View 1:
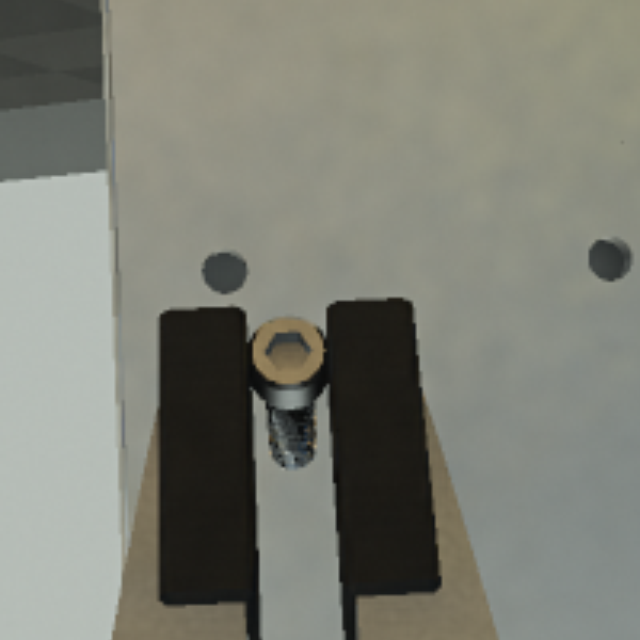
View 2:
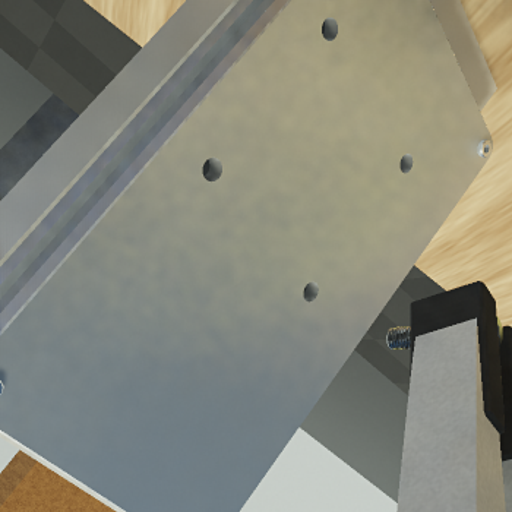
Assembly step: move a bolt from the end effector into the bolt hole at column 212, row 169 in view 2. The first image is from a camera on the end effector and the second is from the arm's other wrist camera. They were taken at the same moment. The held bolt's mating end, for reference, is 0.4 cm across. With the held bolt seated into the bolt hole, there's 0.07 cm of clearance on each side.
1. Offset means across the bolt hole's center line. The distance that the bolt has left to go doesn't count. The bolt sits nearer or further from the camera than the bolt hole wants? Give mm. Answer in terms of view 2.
Nearer, 7 mm.
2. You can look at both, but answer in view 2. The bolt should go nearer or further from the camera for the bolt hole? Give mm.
Further, 7 mm.
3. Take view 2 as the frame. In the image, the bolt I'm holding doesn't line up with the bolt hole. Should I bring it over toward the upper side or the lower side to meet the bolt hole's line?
upper
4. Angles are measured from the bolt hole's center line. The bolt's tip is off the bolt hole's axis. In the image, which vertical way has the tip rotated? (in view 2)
Down
